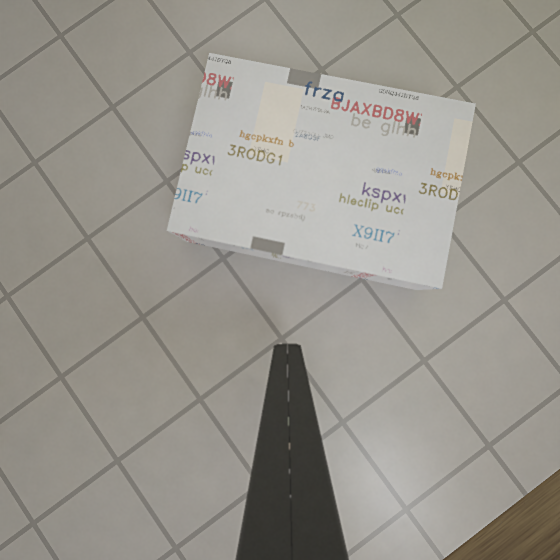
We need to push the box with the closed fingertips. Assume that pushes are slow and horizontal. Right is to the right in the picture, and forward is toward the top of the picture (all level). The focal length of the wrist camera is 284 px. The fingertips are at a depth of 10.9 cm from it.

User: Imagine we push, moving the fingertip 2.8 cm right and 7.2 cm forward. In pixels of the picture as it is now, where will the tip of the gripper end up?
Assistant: (357, 167)

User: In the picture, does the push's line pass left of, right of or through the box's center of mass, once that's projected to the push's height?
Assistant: Right of it

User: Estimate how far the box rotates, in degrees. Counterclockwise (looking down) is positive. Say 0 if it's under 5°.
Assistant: 27

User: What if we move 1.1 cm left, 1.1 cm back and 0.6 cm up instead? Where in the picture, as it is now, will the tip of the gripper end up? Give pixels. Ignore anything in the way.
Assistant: (256, 386)

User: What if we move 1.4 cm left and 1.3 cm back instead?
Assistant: (250, 386)
